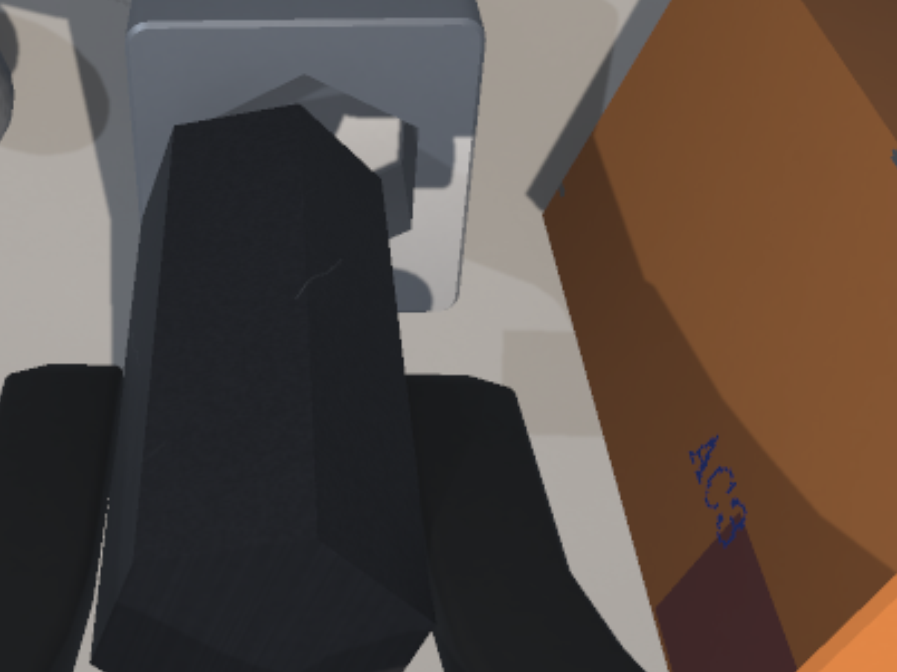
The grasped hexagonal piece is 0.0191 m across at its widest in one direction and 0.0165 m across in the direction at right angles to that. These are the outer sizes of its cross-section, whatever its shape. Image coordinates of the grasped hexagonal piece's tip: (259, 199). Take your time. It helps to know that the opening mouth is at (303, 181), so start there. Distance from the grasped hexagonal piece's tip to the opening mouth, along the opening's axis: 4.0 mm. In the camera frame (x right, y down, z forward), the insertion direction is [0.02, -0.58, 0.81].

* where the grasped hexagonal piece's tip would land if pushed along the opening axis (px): (259, 167)

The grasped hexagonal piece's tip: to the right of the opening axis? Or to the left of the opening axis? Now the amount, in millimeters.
3.5 mm left

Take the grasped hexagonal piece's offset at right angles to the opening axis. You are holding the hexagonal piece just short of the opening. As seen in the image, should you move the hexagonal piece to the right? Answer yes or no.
Yes

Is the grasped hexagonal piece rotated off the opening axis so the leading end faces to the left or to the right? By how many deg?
0.0 degrees

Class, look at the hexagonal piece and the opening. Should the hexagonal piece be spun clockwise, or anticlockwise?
anticlockwise

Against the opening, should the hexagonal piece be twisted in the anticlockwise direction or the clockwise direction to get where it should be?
anticlockwise

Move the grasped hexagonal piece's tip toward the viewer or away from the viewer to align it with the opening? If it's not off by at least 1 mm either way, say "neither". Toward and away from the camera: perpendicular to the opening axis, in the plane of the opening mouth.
away

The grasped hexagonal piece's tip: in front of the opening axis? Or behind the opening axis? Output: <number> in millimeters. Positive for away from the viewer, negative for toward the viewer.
-1.5
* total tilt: 0.0 degrees
